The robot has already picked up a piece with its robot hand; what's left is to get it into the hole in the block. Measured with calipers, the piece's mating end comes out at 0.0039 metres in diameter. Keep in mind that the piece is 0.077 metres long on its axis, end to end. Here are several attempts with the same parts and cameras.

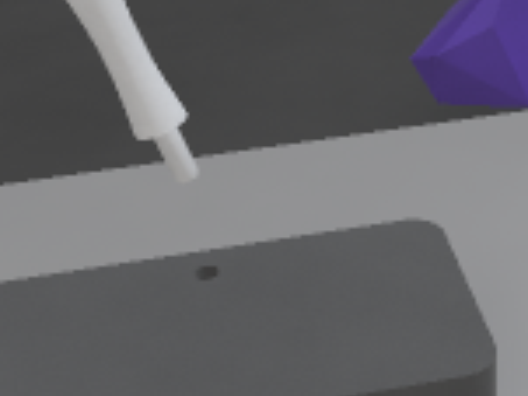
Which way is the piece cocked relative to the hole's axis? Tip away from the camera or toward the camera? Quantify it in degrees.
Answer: 5.5 deg toward

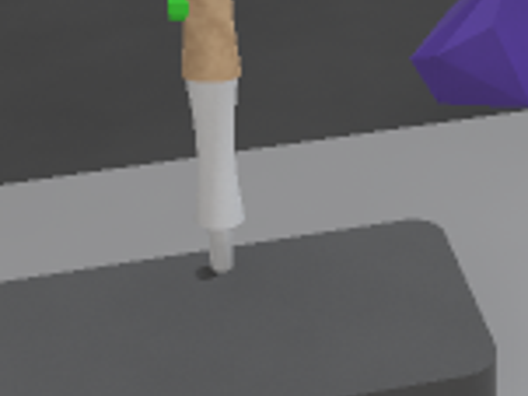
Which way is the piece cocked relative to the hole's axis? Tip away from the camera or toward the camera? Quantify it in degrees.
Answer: 5.7 deg toward

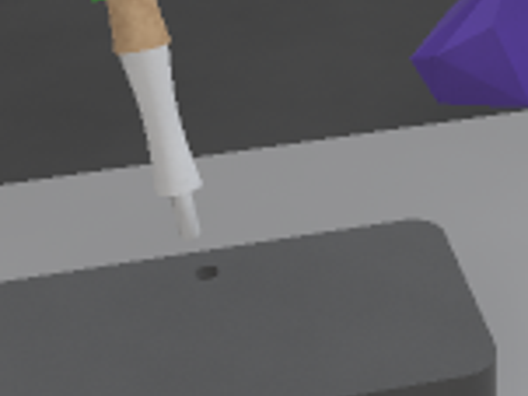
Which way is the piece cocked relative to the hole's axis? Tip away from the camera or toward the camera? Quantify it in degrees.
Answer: 12.1 deg toward
